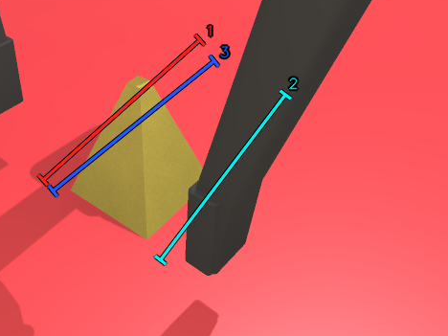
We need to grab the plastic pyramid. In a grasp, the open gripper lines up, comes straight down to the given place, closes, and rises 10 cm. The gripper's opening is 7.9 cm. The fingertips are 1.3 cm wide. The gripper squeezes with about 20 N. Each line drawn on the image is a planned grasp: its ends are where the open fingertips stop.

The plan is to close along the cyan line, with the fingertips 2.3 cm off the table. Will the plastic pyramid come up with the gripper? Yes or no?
No
